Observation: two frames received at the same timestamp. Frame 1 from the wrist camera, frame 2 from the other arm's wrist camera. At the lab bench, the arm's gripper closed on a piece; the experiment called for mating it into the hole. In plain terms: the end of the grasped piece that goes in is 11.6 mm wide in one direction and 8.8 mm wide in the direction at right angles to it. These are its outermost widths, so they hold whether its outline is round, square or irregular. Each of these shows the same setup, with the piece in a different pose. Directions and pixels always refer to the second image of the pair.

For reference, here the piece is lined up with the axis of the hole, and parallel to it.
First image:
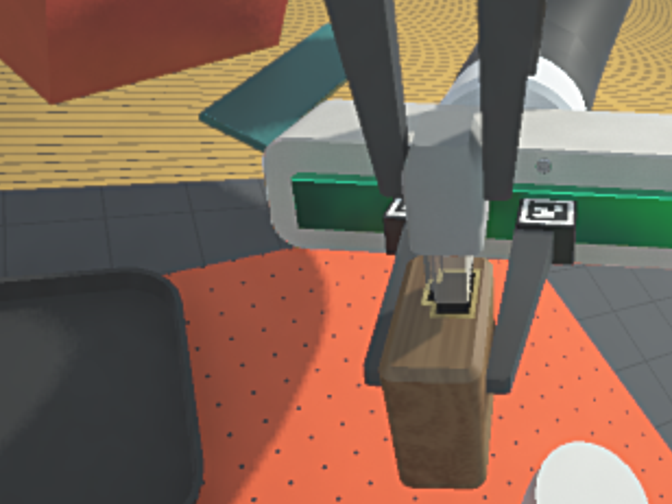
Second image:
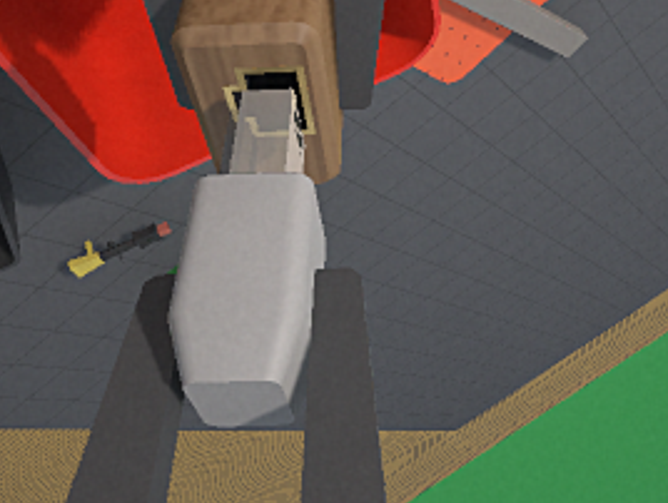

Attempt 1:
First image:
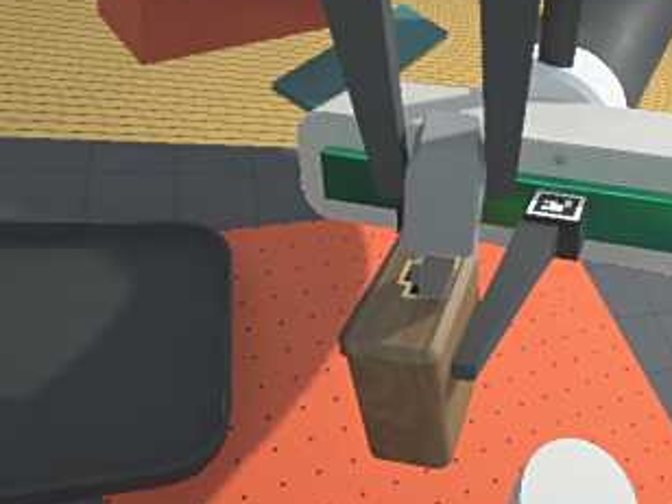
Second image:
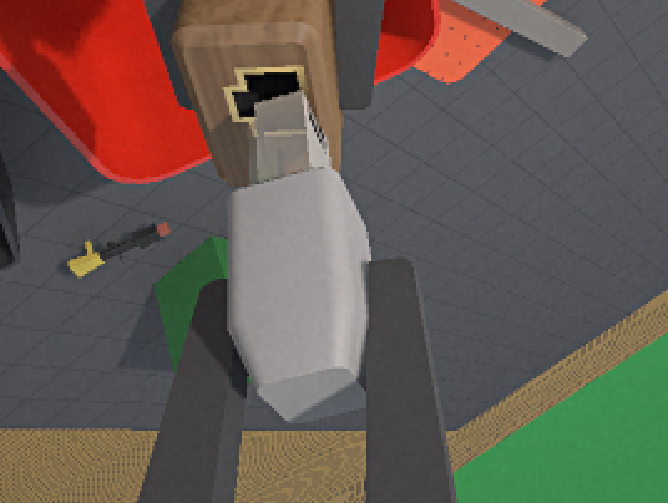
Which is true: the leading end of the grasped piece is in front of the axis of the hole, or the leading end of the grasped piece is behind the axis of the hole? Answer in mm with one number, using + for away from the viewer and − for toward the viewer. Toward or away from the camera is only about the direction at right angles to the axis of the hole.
1.8
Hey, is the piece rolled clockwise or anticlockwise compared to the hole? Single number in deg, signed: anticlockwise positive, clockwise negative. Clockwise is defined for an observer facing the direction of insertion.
10.9
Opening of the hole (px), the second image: (276, 102)

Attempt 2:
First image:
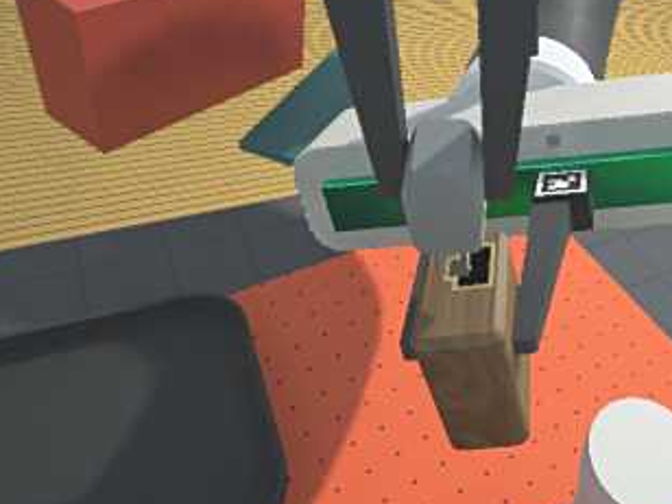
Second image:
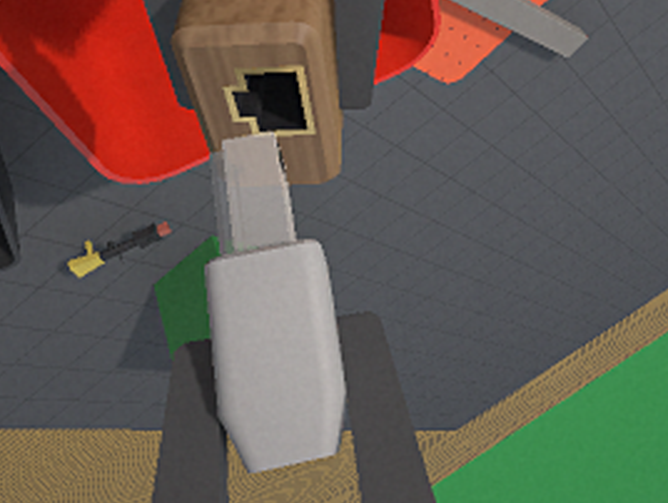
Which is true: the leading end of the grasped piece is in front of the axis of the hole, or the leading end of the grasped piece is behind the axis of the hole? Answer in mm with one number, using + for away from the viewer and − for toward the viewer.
2.5
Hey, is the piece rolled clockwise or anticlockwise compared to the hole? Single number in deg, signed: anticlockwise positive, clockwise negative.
-1.5
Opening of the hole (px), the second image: (276, 102)

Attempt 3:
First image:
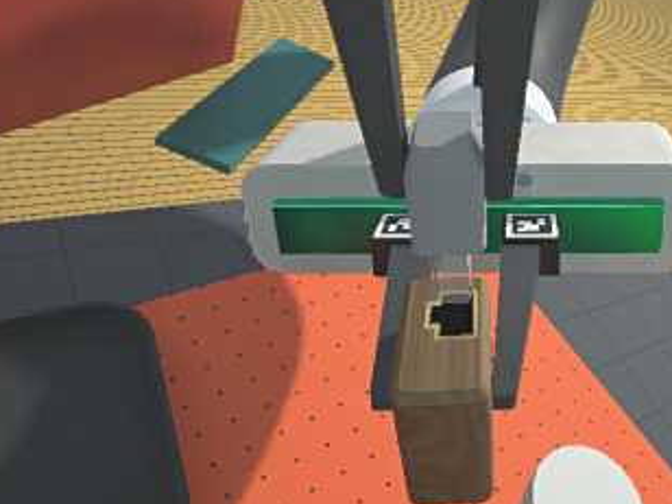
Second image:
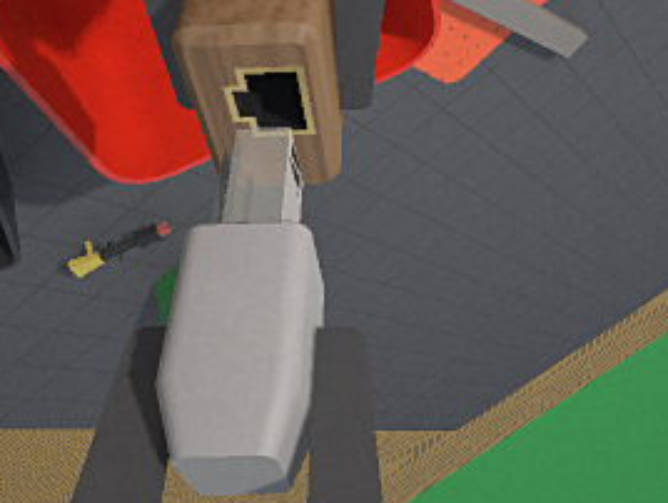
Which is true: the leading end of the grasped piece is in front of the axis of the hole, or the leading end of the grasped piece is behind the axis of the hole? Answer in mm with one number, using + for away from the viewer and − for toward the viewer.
0.0
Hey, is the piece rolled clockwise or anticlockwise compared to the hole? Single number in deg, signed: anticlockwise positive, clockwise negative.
0.0
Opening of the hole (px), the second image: (276, 102)

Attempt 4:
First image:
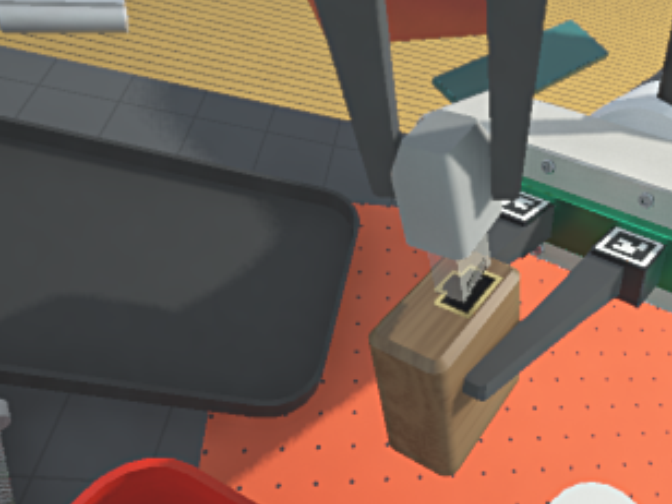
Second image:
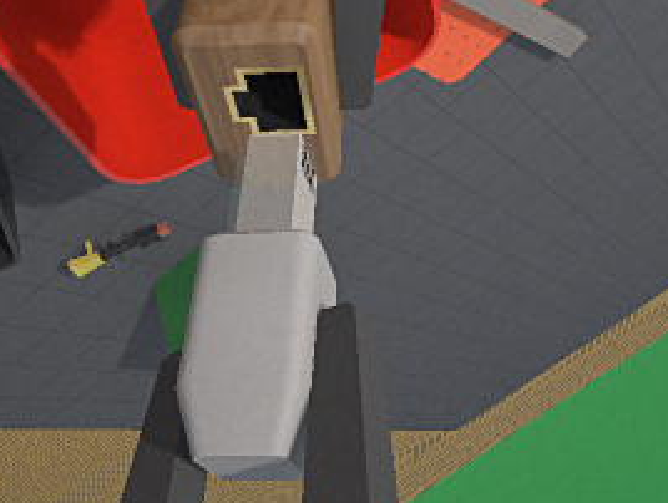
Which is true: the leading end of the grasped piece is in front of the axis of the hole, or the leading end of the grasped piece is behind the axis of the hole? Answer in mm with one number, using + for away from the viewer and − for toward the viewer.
2.8
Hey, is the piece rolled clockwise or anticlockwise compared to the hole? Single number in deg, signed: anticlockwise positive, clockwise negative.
3.5
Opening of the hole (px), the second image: (276, 102)
